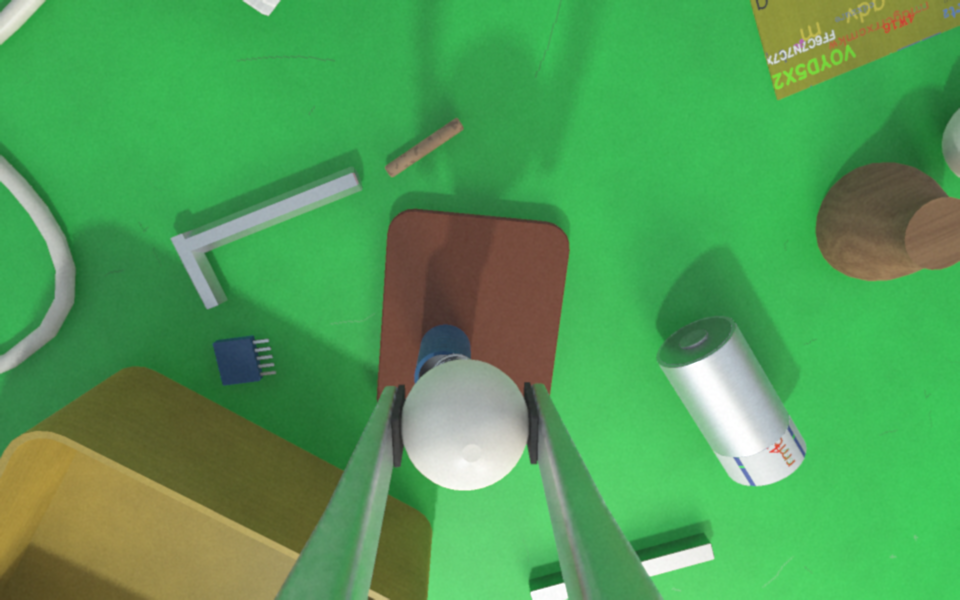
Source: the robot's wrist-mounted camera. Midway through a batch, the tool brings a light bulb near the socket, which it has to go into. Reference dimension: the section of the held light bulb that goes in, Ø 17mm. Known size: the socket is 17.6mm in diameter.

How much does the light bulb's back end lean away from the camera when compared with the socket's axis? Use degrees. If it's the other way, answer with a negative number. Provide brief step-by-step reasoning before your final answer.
Leading end at (454, 375)
50 mm back along its center line: (469, 441)
If it were straight, that would be at (452, 444)
The difference has a component of 3.1 px towards the camera
At about 3.41 px/mm, that's 3.1 / 3.41 = 0.9 mm
Its back end leans asin(0.9 / 50) = 1° that way, so its leading end points away from the camera
Answer: -1
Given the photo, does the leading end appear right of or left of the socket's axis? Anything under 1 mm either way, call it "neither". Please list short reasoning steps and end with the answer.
Leading end at (454, 375), socket at (443, 378)
Gap along the axis ≈ 3.1 mm
Pushed straight in, it lands at (454, 372)
Its miss has a component of 11.4 px right
Scale that way ≈ 2.83 px/mm
Offset = 11.4 / 2.83 = 4.0 mm
Answer: right
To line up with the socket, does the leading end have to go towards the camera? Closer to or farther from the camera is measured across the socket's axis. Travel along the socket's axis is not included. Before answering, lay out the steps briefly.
Leading end at (454, 375), socket at (443, 378)
Gap along the axis ≈ 3.1 mm
Pushed straight in, it lands at (454, 372)
Its miss has a component of 6.3 px towards the camera
Scale that way ≈ 2.66 px/mm
Offset = 6.3 / 2.66 = 2.4 mm
Answer: no
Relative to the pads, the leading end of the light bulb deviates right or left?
left
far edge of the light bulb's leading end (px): (453, 396)
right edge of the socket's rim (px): (467, 379)
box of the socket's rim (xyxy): [418, 354, 467, 401]
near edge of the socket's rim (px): (444, 355)
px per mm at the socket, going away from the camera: 2.7
